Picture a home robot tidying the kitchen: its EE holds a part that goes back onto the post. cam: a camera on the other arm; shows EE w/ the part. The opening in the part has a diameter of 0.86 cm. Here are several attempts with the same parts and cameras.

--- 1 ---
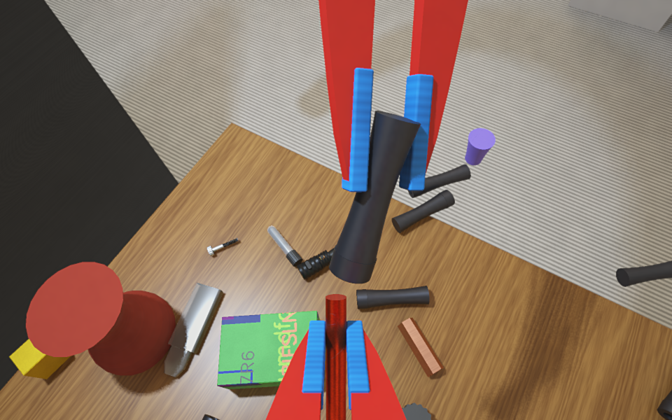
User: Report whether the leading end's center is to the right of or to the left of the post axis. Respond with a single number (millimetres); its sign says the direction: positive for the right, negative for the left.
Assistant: 5.3
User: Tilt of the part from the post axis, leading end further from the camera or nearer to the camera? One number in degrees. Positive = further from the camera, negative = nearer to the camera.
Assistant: 14.1
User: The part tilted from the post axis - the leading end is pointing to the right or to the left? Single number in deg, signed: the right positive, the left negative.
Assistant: -15.1
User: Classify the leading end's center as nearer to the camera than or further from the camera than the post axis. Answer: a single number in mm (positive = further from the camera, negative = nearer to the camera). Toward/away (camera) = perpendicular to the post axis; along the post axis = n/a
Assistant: -0.1
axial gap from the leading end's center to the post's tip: 9.8 mm

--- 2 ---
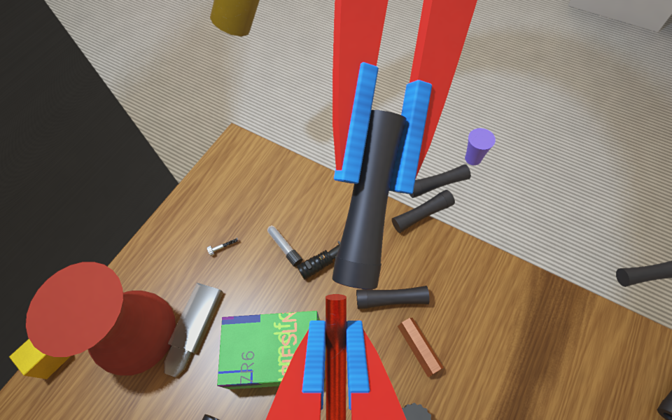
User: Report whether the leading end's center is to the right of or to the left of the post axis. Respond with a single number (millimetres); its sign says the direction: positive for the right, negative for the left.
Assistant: 6.9
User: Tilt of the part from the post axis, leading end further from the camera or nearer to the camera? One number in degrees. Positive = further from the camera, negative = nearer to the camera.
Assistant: -4.1
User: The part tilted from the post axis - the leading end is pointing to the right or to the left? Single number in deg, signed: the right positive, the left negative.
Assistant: -9.8
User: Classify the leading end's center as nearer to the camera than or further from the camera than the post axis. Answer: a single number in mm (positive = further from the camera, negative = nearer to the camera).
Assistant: -10.6
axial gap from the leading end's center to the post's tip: 8.5 mm
